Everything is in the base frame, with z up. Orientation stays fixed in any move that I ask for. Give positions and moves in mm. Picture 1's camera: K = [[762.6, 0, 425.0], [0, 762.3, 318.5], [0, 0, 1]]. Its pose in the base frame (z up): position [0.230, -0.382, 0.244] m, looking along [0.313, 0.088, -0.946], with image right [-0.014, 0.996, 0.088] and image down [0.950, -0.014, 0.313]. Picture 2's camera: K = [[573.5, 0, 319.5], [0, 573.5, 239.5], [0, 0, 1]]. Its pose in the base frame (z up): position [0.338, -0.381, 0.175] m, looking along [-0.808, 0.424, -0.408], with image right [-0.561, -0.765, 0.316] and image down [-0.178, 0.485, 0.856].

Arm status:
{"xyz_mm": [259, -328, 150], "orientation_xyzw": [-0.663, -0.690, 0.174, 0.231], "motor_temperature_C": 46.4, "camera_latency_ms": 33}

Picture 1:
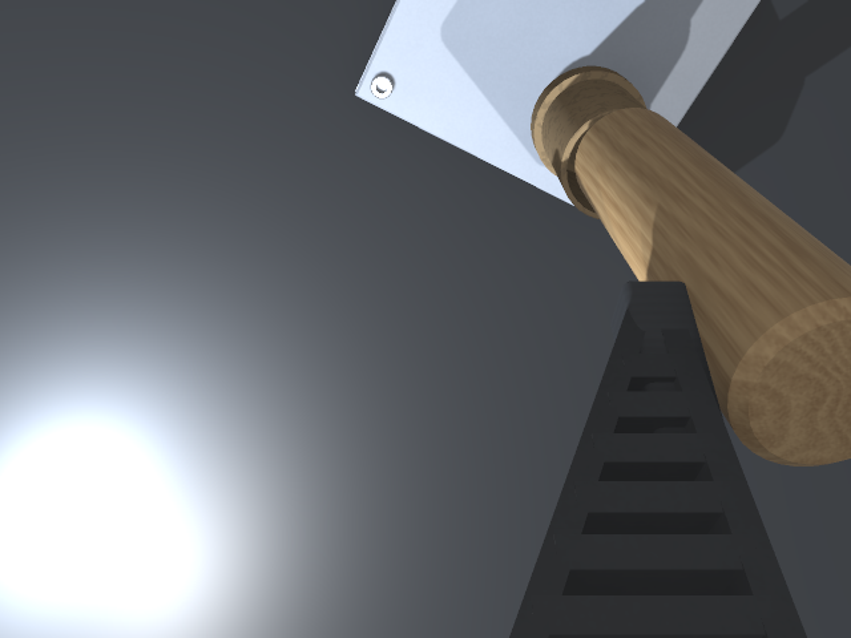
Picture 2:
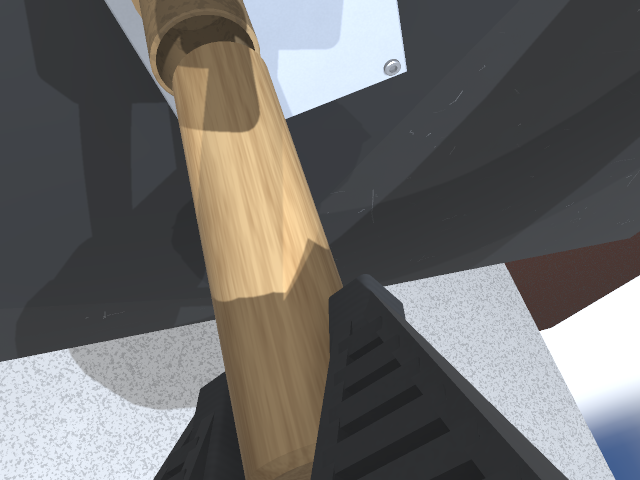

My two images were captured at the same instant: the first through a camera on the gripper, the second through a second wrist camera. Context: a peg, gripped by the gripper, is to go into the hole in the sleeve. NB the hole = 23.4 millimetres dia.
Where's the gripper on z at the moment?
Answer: 150
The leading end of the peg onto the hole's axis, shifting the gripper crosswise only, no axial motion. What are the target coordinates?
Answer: [262, -328, 149]
